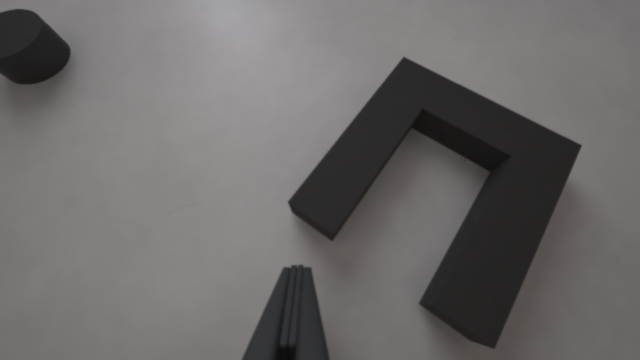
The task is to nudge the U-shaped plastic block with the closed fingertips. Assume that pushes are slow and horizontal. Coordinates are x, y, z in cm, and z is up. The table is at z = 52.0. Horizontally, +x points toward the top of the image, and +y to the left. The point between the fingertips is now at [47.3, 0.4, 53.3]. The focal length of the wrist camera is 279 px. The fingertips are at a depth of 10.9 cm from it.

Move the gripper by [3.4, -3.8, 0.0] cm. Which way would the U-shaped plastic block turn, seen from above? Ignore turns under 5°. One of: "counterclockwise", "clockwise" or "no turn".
no turn

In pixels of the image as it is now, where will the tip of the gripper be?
[388, 198]
